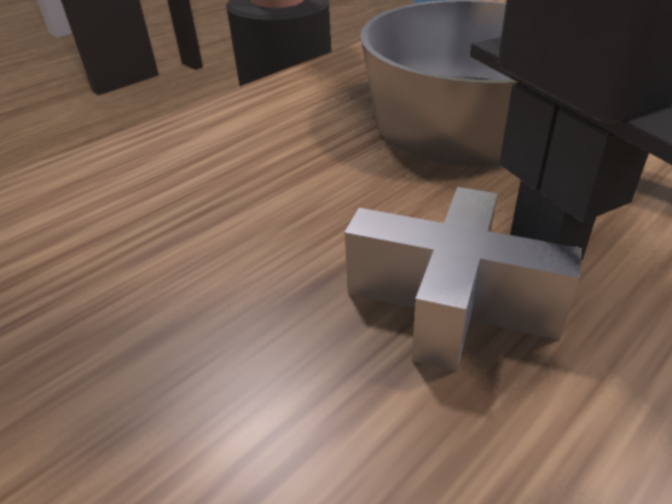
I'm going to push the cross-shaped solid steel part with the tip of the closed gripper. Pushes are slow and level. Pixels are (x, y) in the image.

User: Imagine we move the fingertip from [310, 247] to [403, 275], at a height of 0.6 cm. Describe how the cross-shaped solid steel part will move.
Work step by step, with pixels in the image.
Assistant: In the image, it goes mostly right.
The center of mass is at [457, 272]. Projected to the push's height, it's at [454, 292].
The push's line passes through the center of mass.
Pushing right, through the center of mass, slides it with almost no turn.
Answer: It slides along with almost no turn.
